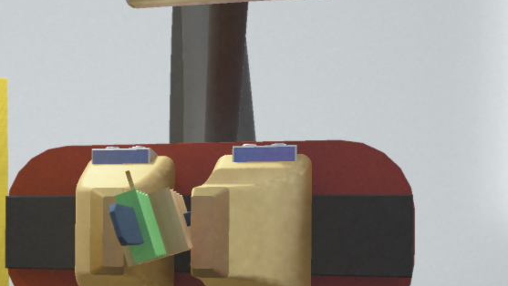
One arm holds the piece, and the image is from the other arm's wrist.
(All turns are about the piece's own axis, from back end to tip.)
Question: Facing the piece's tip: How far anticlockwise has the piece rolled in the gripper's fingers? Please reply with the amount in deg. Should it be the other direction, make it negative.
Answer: 18
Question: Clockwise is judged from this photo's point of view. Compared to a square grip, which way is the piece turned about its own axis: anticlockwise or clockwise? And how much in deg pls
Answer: anticlockwise, 18°
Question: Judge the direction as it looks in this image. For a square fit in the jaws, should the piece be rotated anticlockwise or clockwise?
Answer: clockwise
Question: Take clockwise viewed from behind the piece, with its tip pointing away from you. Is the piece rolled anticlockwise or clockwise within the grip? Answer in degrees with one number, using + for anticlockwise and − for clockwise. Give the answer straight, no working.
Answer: -18
